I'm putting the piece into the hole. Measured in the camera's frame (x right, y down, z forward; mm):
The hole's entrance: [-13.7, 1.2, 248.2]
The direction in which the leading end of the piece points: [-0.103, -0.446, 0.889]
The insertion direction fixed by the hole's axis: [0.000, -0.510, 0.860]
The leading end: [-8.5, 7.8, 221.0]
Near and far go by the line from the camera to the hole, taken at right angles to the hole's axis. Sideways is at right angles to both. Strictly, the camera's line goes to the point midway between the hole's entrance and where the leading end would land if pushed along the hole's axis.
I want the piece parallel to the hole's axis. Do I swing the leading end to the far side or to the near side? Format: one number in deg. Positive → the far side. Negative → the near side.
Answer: -5
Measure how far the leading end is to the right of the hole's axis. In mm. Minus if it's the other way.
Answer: +4.4
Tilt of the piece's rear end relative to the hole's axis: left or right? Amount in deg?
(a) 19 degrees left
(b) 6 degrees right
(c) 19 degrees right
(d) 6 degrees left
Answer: b
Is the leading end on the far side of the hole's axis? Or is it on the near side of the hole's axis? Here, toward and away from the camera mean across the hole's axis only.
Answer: Near side
